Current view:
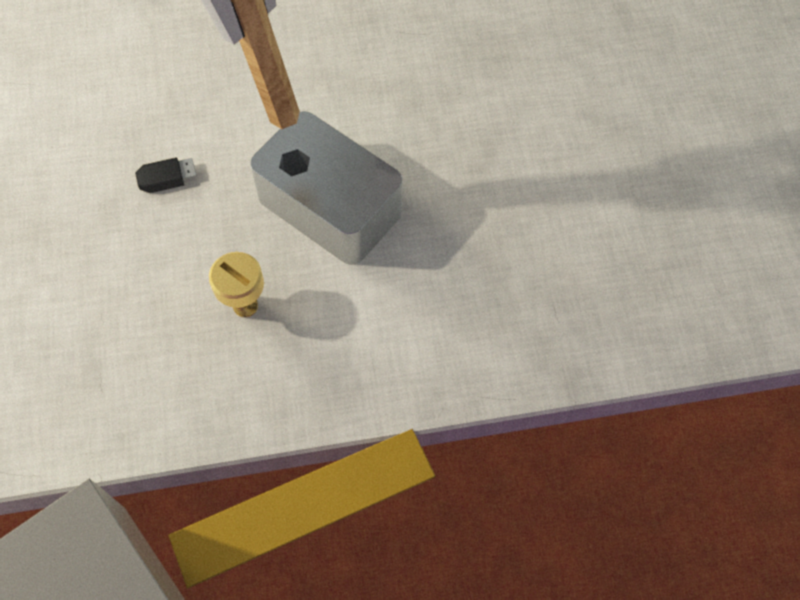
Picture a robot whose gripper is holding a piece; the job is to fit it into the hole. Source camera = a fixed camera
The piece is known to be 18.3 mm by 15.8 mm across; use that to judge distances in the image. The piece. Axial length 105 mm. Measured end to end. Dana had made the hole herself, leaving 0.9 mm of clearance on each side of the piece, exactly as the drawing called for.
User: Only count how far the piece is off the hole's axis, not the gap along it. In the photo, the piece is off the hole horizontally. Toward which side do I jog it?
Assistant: The right side
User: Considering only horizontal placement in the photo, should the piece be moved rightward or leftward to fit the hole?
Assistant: It should be moved rightward.
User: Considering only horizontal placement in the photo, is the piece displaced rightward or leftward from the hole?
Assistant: It's displaced leftward.
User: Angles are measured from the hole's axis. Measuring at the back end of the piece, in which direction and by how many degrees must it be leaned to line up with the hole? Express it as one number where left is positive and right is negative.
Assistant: -7°
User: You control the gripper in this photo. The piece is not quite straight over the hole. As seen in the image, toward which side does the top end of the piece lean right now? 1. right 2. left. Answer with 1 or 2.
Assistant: 2
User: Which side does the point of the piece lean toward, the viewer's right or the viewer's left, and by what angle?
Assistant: The viewer's right, 7°
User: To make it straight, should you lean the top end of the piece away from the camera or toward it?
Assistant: toward
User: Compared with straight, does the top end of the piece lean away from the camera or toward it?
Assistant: away
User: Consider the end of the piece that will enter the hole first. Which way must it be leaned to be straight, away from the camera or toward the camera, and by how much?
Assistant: Away from the camera, 7°
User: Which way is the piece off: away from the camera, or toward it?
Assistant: away
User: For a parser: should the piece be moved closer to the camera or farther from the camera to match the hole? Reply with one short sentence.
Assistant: It should be moved closer to the camera.
